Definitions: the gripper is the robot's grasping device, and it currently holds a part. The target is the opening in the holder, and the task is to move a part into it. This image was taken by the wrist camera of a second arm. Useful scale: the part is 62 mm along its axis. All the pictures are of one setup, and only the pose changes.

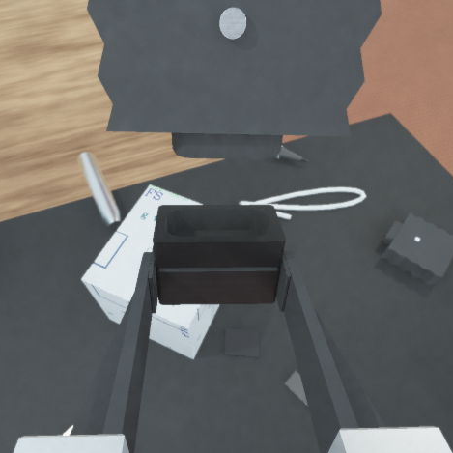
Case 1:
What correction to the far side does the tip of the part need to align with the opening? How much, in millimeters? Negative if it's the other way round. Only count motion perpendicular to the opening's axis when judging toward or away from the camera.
-9

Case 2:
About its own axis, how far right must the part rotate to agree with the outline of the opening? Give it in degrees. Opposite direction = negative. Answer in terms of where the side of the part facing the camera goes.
+3

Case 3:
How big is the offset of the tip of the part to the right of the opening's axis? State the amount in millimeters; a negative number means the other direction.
+2
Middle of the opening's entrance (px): (217,221)
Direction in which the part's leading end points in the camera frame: [-0.01, 0.81, 0.58]

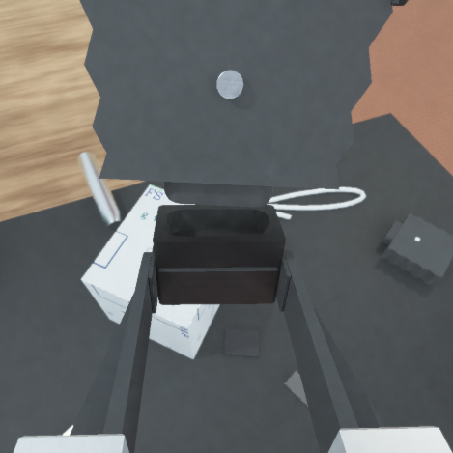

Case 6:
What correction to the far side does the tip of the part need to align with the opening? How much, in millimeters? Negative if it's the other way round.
-3

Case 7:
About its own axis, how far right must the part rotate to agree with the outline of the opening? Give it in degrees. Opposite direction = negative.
+1

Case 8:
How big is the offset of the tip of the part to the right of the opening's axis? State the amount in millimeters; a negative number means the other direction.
0
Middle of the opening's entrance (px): (217,221)
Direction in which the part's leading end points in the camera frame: [-0.06, 0.82, 0.57]

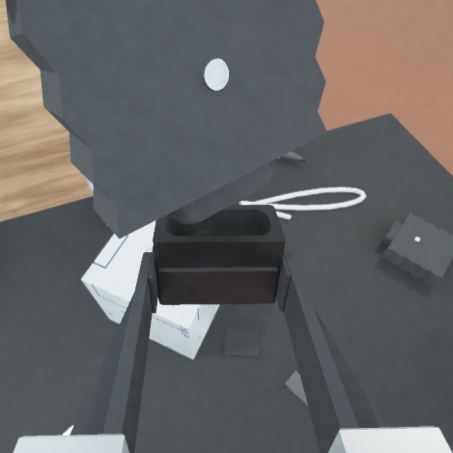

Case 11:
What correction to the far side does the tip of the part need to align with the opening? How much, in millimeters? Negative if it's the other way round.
+2

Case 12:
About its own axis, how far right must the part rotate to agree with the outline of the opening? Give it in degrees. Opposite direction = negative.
-31

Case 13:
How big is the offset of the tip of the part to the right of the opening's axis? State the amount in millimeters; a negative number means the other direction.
0
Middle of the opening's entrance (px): (217,221)
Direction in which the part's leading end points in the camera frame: [0.22, 0.79, 0.58]

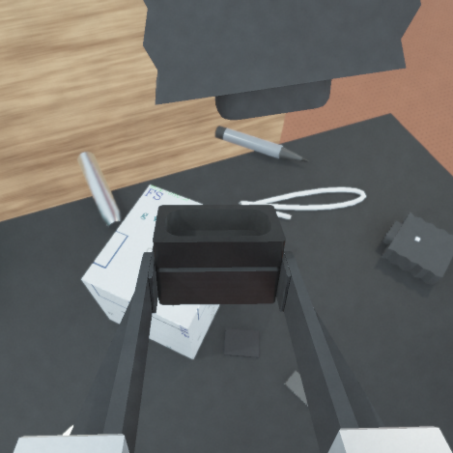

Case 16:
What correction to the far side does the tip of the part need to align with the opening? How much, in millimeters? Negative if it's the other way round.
-14

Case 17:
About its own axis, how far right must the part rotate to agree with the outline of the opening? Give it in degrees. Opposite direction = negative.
-4

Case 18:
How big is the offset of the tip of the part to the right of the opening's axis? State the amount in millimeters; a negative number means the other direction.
+12
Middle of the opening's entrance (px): (217,221)
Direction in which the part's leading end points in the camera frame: [0.11, 0.75, 0.65]

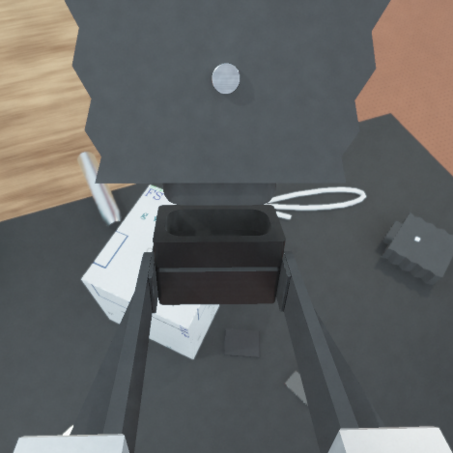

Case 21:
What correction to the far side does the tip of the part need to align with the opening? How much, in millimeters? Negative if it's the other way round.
0

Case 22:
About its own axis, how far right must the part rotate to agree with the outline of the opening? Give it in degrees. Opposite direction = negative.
0

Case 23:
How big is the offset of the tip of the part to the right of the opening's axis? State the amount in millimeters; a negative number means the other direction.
0
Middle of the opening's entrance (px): (217,221)
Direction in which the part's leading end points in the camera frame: [-0.01, 0.81, 0.58]

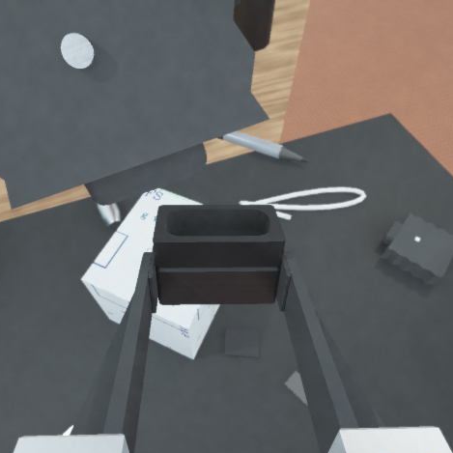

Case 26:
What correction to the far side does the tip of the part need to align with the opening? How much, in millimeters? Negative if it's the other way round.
+5

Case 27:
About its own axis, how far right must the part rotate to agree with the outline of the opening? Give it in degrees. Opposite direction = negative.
-2

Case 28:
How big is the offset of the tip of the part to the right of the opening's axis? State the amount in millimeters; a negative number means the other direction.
-17
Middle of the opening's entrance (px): (217,221)
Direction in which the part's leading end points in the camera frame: [0.31, 0.77, 0.55]

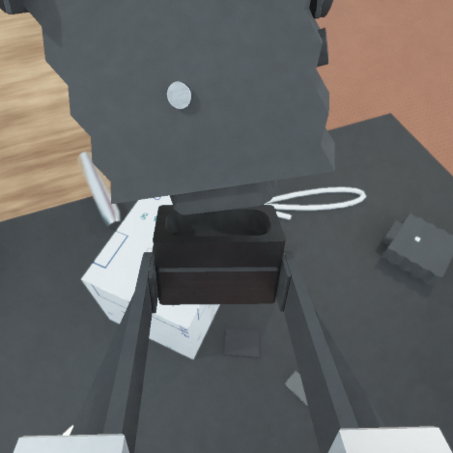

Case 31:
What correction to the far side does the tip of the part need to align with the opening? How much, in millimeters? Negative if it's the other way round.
-2

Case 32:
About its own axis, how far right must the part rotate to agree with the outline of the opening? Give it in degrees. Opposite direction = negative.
+18

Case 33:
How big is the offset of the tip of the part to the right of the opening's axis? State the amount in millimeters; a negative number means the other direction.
+2
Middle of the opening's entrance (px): (217,221)
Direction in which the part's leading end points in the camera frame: [0.27, 0.83, 0.49]

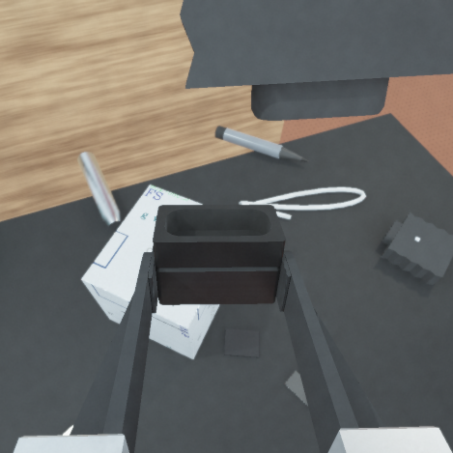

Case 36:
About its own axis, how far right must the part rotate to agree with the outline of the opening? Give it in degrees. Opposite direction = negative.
-1

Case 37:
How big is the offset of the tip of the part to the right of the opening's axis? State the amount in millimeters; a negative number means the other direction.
+21
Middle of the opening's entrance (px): (217,221)
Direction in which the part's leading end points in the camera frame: [0.05, 0.88, 0.48]
